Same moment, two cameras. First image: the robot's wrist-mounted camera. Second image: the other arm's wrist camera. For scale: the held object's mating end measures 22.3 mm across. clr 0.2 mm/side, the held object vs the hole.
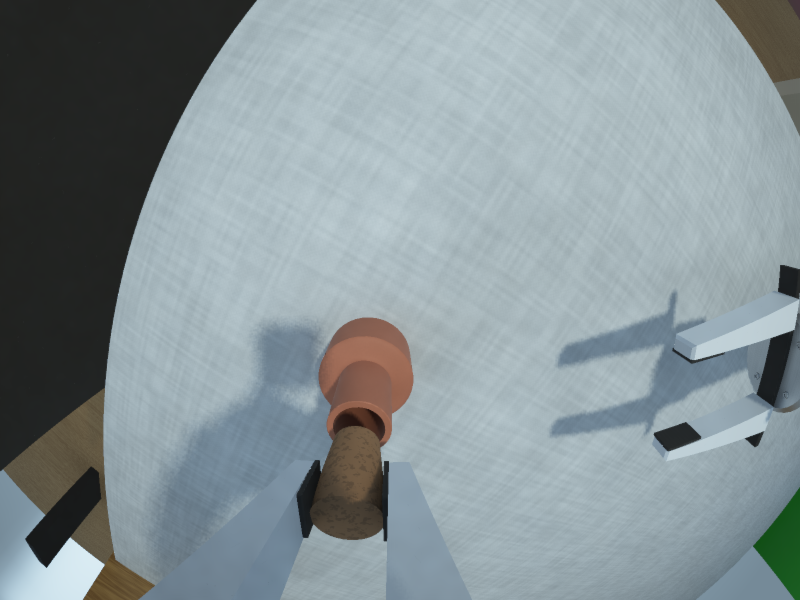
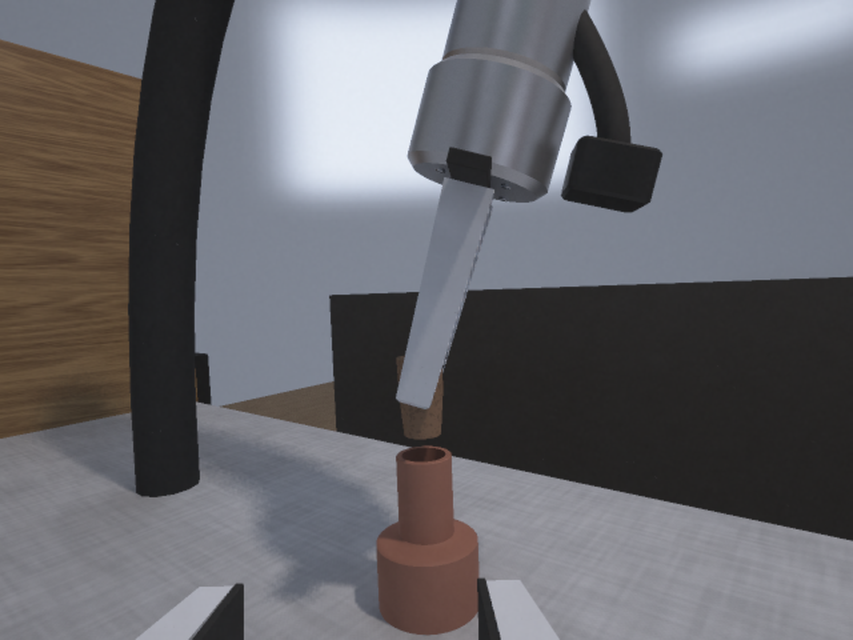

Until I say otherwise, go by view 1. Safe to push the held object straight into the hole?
Yes. It's lined up and straight, so slide it straight in.
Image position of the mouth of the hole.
x=358, y=428
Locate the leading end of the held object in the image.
x=356, y=444
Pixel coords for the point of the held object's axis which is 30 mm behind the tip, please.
x=349, y=498
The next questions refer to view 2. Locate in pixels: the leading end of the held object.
x=422, y=433
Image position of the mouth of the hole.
x=423, y=454
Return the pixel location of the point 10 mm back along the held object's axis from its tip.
x=421, y=414
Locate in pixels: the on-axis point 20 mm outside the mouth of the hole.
x=422, y=416
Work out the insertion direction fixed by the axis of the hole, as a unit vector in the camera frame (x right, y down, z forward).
[0.04, 1.00, 0.06]
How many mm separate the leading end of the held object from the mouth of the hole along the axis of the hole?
10.8 mm
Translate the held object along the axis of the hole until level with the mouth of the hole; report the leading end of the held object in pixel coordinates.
x=423, y=454
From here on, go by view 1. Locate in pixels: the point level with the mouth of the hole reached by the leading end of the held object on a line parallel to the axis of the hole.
x=358, y=428
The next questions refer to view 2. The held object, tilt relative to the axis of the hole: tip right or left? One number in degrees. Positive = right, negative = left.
0
